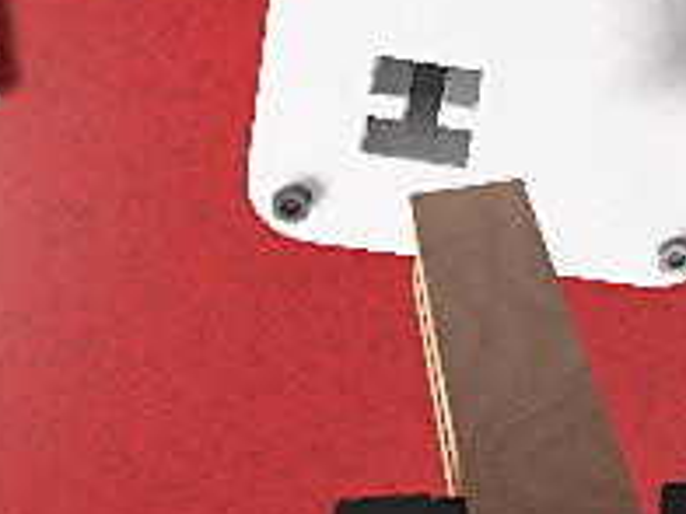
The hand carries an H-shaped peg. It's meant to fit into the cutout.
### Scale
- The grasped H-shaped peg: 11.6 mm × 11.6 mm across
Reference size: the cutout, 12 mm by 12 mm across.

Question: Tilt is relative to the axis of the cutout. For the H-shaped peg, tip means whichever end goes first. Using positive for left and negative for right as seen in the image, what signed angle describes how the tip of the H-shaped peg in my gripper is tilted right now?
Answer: 12°

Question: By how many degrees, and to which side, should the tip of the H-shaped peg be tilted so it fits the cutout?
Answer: 12° to the right

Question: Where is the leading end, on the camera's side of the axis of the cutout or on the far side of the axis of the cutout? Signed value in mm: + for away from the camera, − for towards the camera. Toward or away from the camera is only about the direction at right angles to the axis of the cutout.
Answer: 6.2

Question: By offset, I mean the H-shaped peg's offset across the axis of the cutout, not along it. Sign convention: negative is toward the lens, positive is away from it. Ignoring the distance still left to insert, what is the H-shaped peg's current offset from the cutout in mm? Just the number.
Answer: 6.2

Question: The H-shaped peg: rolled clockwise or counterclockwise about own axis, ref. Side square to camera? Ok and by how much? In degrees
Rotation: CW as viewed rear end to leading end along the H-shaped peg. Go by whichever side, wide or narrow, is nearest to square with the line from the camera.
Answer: clockwise, 10°

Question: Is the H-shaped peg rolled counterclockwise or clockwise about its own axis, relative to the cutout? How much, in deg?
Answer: counterclockwise, 12°

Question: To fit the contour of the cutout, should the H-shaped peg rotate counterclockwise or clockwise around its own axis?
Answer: clockwise
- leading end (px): [468, 234]
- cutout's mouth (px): [422, 112]
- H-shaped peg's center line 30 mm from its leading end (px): [522, 442]
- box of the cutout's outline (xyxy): [363, 55, 482, 166]
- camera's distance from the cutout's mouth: 13.6 cm
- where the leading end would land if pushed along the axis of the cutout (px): [475, 168]
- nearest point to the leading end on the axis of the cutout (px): [409, 173]
